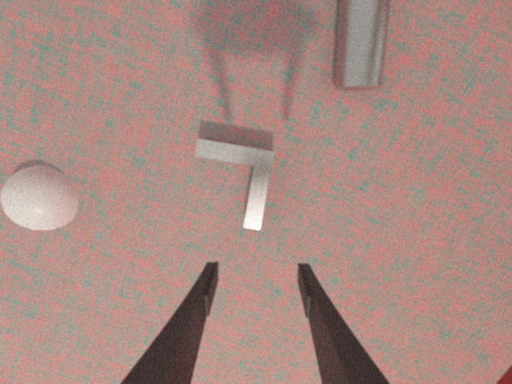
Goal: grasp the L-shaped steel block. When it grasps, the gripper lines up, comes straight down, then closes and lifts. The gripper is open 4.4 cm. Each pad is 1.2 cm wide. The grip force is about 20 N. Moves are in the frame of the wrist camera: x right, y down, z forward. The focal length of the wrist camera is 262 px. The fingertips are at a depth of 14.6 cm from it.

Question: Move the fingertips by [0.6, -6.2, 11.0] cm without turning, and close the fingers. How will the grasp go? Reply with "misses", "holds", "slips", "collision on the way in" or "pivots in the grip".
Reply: holds

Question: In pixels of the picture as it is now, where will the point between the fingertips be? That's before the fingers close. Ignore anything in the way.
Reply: [263, 174]

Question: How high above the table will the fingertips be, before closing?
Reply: 1.4 cm
